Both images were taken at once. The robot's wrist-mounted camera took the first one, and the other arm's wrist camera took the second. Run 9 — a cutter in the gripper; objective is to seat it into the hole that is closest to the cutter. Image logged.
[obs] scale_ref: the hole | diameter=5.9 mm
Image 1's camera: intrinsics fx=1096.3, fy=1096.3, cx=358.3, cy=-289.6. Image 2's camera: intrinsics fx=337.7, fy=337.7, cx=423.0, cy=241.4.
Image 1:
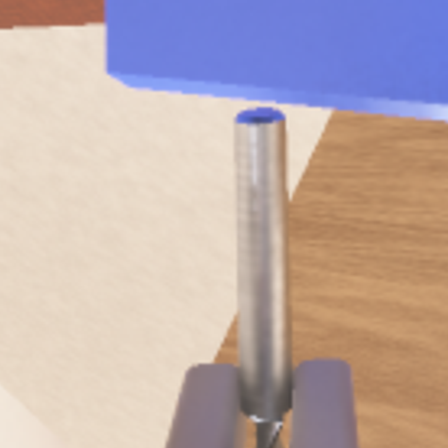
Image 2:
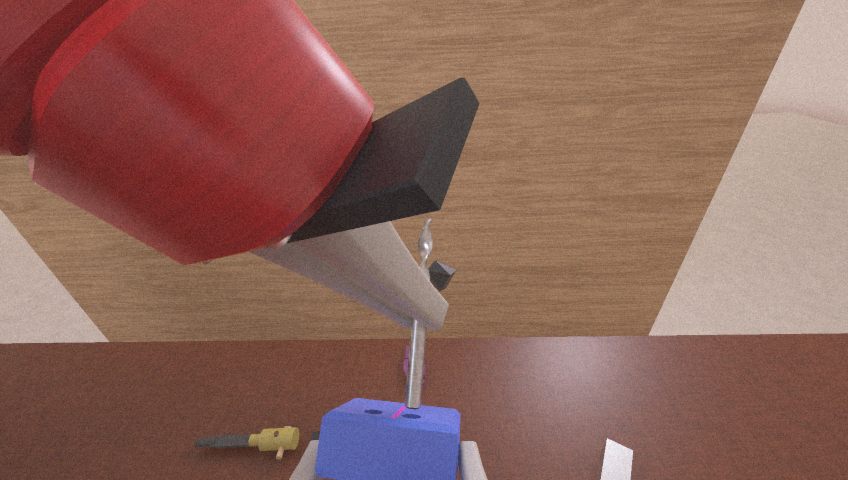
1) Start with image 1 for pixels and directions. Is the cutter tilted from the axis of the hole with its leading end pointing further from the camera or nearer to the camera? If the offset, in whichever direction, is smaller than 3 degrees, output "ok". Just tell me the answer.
ok
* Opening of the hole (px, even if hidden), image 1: (258, 87)
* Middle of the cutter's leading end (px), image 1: (259, 112)
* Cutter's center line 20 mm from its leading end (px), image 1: (265, 328)
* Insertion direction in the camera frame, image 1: [-0.04, -0.99, 0.13]
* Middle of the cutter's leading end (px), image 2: (412, 407)
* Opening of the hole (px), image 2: (411, 416)
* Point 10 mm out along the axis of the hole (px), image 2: (414, 381)
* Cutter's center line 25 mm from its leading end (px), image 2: (419, 324)
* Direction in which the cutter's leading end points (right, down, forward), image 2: [-0.08, 0.96, -0.27]
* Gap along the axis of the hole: 2.4 mm
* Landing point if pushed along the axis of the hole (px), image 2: (411, 416)
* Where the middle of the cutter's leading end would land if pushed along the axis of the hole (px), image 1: (259, 87)
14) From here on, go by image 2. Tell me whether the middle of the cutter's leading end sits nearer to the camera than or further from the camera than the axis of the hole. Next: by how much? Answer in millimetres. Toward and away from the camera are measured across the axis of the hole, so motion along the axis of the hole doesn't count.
0.2 mm further
